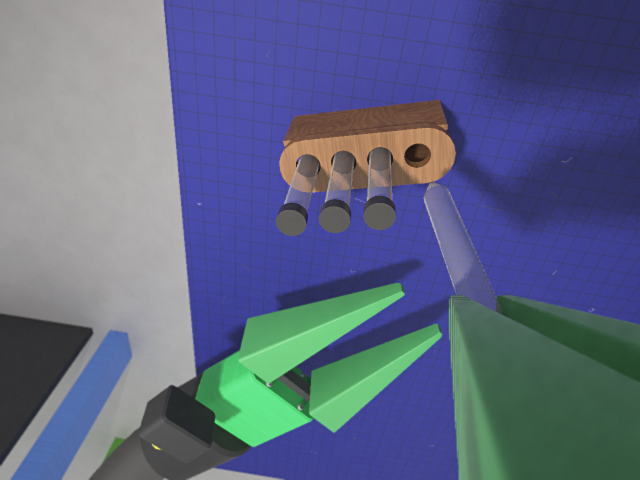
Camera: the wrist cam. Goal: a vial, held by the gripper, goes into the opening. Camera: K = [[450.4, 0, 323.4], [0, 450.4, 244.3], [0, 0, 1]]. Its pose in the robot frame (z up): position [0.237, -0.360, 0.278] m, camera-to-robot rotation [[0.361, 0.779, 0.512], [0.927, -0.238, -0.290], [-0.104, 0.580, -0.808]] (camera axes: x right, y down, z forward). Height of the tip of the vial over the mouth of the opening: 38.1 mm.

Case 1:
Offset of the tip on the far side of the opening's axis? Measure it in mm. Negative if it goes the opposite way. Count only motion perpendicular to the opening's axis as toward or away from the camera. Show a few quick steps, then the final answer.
Tip at (432, 185), opening at (417, 155)
Gap along the axis ≈ 38.1 mm
Pushed straight in, it lands at (425, 151)
Its miss has a component of 2.5 px towards the camera
Scale that way ≈ 1.71 px/mm
Offset = 2.5 / 1.71 = 1.5 mm
Answer: -1.5
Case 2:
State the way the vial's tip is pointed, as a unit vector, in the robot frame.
[-0.07, -0.09, -0.99]
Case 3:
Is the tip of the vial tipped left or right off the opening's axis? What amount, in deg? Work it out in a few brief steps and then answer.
Tip at (432, 185)
50 mm back along its center line: (458, 251)
If it were straight, that would be at (444, 247)
The difference has a component of 13.3 px right
At about 2.73 px/mm, that's 13.3 / 2.73 = 4.9 mm
Its tail end leans asin(4.9 / 50) = 6° that way, so its tip points left
Answer: 6° left
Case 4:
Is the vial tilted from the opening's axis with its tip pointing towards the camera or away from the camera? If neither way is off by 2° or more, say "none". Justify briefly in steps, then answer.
Tip at (432, 185)
50 mm back along its center line: (458, 251)
If it were straight, that would be at (444, 247)
The difference has a component of 6.3 px away from the camera
At about 2.11 px/mm, that's 6.3 / 2.11 = 3.0 mm
Its tail end leans asin(3.0 / 50) = 3° that way, so its tip points towards the camera
Answer: towards
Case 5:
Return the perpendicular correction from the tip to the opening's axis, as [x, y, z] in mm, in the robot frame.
[1.0, -4.8, 0.0]
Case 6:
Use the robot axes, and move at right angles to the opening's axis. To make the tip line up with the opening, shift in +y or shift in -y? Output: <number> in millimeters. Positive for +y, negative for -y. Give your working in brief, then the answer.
Move right ≈ -4.7 mm, along [0.09, 1.00, 0.00]
Move away from the camera ≈ 1.4 mm, along [1.00, -0.09, 0.00]
y: -4.7 × 1.0 + 1.4 × -0.09 = -4.8 mm
Answer: -4.8
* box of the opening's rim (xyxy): [404, 143, 430, 167]
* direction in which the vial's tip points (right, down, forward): [-0.01, -0.61, 0.79]
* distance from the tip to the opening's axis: 4.9 mm
